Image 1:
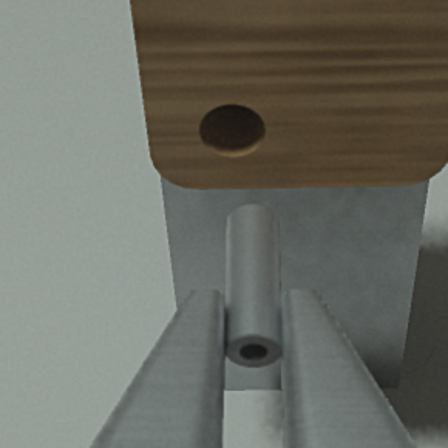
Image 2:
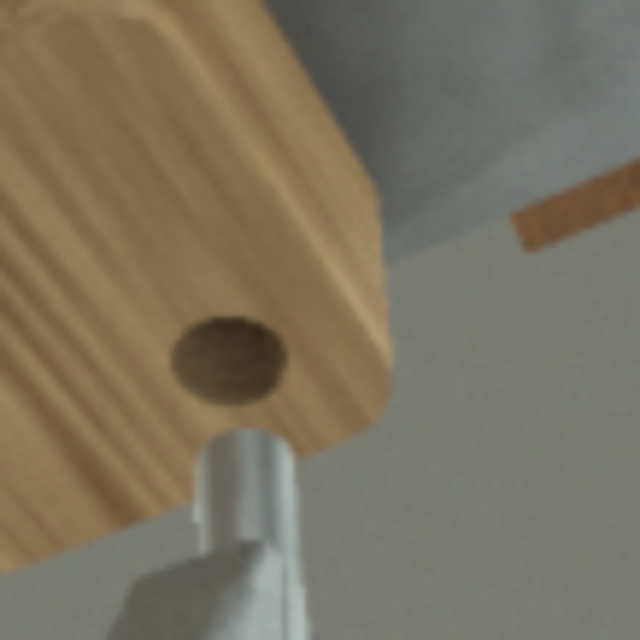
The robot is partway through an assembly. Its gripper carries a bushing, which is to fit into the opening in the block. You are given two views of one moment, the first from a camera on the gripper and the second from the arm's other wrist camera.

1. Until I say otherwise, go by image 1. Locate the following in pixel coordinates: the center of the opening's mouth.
(232, 131)

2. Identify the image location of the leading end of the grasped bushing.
(253, 222)

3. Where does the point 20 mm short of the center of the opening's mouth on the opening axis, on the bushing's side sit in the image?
(230, 226)

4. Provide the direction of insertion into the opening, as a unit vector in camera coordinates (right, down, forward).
[0.00, -0.77, 0.64]

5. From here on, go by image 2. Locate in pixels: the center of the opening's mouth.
(229, 362)

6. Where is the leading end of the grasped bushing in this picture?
(244, 464)

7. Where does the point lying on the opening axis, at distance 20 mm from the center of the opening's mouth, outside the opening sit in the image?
(228, 538)

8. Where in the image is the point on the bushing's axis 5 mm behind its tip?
(247, 510)

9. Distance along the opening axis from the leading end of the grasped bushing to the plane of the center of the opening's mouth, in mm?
16.2 mm

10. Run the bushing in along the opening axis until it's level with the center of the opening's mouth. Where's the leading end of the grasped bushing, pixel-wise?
(244, 324)

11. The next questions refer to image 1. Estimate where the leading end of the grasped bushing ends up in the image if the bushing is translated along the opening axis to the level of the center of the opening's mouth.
(253, 146)

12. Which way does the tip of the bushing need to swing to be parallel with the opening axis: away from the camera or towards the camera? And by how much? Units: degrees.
3° away

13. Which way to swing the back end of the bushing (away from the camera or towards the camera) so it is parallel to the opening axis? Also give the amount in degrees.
3° towards

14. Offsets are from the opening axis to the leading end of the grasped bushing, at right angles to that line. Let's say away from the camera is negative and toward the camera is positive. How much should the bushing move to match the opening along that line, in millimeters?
+2.9 mm

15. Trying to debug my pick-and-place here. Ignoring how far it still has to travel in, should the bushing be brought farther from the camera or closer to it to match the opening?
Closer

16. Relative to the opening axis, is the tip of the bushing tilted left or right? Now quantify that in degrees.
0°

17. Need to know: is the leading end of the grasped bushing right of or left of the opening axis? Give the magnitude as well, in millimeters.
3.1 mm right
